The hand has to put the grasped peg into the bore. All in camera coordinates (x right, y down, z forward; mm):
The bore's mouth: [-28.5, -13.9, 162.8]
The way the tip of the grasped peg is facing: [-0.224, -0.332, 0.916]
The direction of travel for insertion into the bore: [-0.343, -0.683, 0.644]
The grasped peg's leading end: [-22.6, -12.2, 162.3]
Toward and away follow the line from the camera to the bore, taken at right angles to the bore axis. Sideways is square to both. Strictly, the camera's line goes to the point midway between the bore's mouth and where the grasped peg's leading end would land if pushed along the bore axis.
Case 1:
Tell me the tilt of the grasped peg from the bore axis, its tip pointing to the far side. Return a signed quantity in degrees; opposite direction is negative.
27
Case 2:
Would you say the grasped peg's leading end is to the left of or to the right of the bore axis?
right
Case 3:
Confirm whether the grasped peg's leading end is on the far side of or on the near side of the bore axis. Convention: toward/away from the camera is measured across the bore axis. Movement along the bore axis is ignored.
far side
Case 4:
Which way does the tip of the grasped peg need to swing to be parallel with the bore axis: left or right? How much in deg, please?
left, 1°
